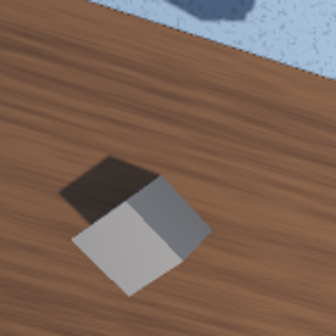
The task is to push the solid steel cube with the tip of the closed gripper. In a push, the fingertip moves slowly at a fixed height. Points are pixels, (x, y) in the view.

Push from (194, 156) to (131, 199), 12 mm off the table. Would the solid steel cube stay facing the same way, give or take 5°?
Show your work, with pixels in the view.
In the view, it goes mostly left.
The center of mass is at (145, 234).
The push's line passes above the center of mass.
Pushing left, above the center of mass, turns it counterclockwise.
Answer: No.
